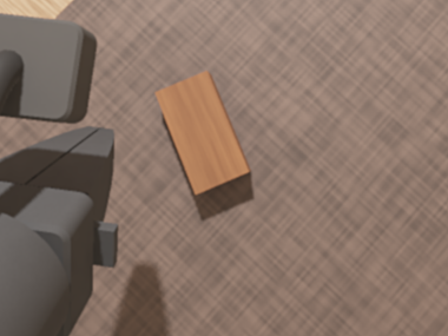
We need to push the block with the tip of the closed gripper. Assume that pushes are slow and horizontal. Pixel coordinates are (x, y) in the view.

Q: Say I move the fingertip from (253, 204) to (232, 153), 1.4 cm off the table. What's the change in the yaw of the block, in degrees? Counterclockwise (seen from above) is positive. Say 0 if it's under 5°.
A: 8
